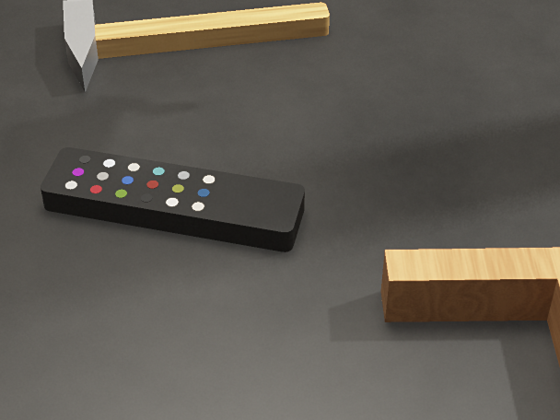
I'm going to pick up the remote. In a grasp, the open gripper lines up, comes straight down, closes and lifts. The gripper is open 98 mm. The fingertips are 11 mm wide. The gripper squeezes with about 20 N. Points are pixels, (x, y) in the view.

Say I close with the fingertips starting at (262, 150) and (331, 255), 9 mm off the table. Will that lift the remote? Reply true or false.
false
